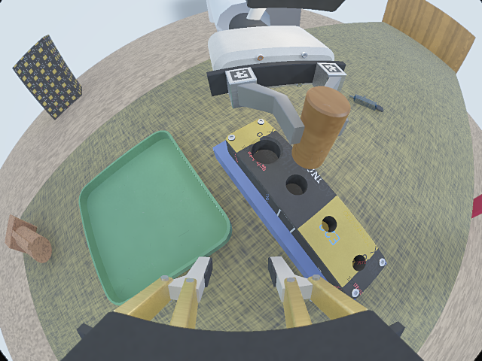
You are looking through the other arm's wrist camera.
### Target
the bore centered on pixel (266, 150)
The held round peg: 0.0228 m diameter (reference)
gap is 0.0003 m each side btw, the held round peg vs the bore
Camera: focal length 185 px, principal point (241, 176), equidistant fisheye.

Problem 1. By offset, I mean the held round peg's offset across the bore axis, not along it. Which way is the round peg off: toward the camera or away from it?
Toward the camera, 7.9 mm.
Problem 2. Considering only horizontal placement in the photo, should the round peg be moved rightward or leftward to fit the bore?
It should be moved leftward.
